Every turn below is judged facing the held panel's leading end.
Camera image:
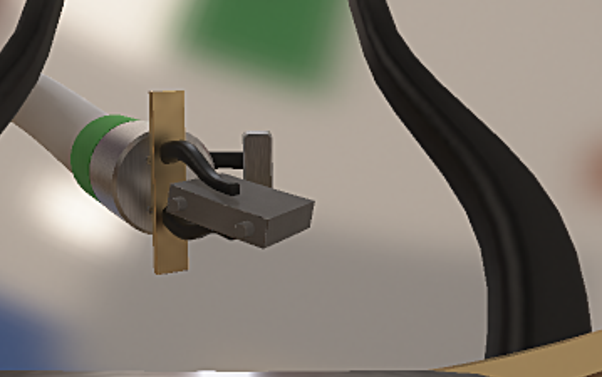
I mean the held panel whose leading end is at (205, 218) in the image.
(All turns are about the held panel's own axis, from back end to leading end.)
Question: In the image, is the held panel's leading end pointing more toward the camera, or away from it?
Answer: Toward

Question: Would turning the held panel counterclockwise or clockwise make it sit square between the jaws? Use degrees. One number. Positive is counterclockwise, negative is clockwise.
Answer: 11
